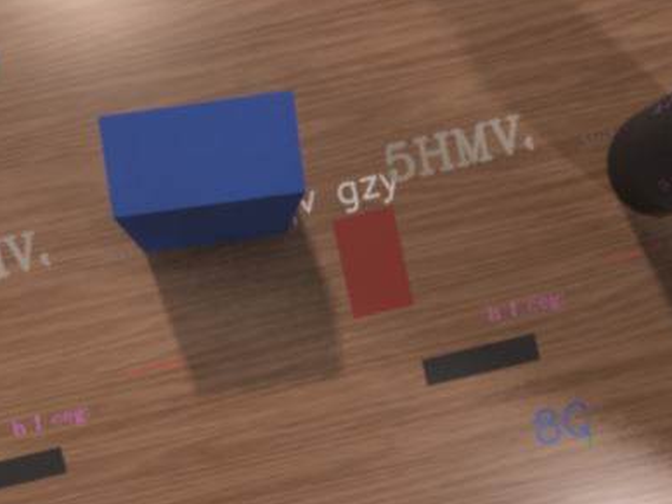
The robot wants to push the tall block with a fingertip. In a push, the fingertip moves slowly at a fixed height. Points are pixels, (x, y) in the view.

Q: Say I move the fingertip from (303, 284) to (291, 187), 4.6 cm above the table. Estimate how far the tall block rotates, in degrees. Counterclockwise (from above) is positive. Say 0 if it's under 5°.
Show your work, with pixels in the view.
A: In the view, it goes mostly up.
The center of mass is at (207, 184). Projected to the push's height, it's at (206, 179).
The push's line passes right of the center of mass.
Pushing up, right of the center of mass, turns it counterclockwise.
Answer: 19
